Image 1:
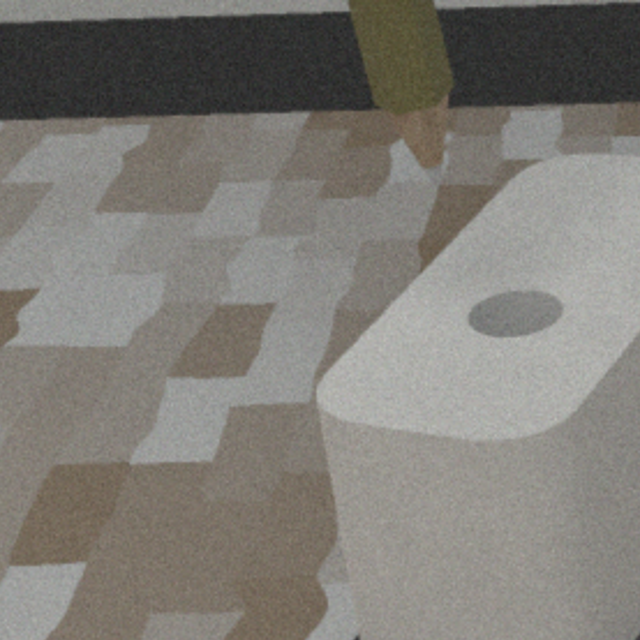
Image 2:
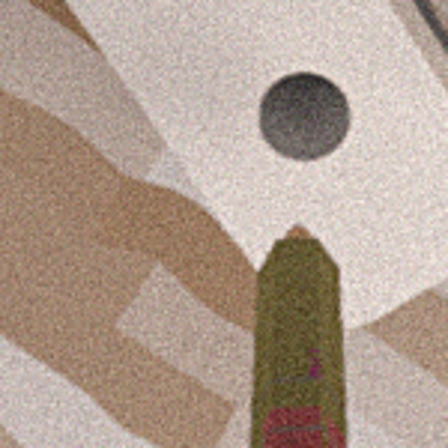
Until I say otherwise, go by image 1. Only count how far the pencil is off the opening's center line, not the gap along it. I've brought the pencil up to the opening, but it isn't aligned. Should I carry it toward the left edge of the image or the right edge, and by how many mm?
The right edge, 6.2 mm
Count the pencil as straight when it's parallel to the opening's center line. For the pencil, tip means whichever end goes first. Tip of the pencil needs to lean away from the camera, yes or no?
No
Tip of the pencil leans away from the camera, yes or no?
Yes
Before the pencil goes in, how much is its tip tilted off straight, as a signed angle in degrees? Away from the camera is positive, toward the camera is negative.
+3°
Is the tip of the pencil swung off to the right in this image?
Yes.
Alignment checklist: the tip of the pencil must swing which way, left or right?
left
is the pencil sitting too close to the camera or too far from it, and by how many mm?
too close to the camera, 2.5 mm
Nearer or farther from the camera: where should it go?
farther
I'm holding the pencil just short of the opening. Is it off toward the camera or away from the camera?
It's off toward the camera.
